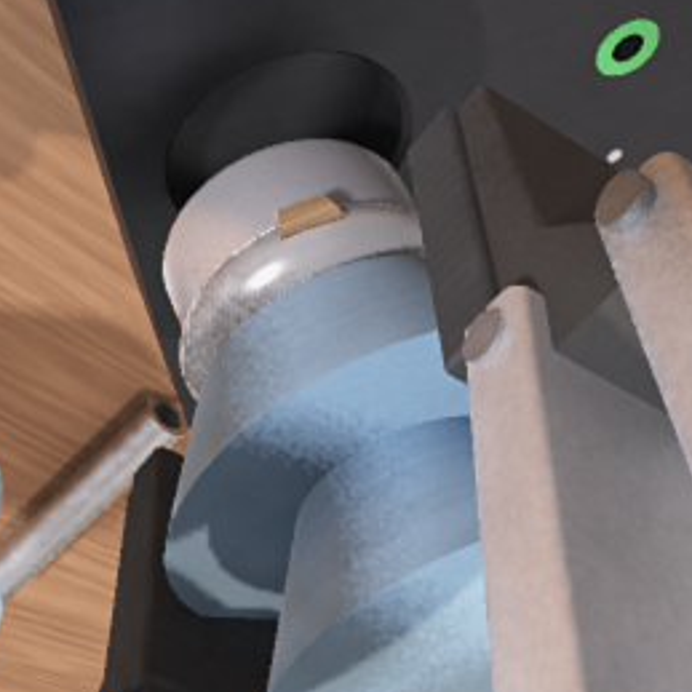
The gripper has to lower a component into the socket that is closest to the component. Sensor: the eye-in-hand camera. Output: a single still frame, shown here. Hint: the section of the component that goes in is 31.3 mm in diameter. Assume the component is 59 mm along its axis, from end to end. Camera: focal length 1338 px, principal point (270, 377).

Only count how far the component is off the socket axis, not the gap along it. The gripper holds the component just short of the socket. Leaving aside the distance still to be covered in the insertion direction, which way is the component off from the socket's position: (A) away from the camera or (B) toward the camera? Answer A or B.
A
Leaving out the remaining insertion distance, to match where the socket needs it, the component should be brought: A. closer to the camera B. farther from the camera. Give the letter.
A
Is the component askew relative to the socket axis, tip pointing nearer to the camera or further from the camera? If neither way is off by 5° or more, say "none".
none
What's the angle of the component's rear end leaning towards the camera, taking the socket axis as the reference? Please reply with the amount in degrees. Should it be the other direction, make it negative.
0
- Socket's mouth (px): (288, 158)
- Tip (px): (282, 233)
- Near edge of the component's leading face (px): (244, 157)
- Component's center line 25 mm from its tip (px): (357, 388)
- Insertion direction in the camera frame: [-0.31, -0.76, 0.57]
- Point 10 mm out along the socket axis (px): (315, 213)
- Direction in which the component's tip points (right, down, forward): [-0.33, -0.75, 0.57]
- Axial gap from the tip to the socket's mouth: 9.9 mm
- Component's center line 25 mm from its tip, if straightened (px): (353, 390)
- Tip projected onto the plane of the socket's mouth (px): (257, 178)
